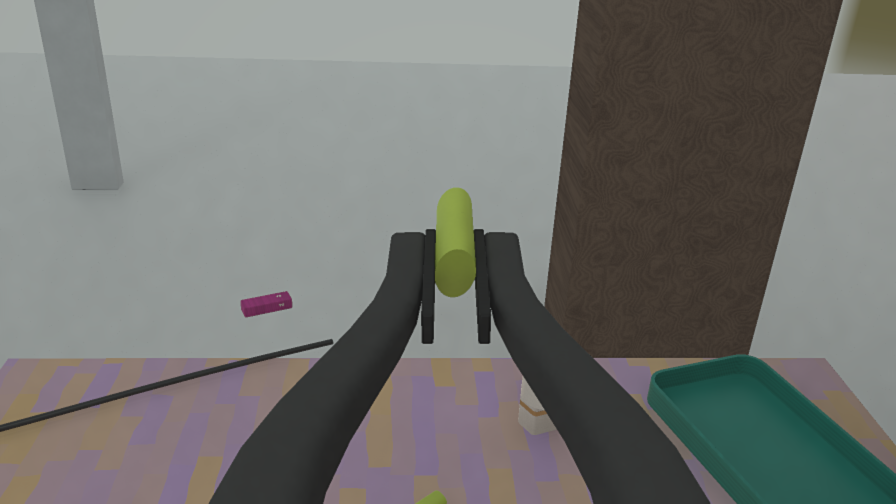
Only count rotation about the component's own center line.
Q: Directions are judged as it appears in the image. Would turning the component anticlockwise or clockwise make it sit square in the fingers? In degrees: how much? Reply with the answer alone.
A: 10° anticlockwise
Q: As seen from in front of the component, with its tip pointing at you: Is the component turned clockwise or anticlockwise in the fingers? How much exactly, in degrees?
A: 10° anticlockwise
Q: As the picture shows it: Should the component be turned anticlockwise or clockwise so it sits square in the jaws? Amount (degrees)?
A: 10° anticlockwise
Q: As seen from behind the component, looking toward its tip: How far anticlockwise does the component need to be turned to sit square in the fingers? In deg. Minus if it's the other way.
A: 10
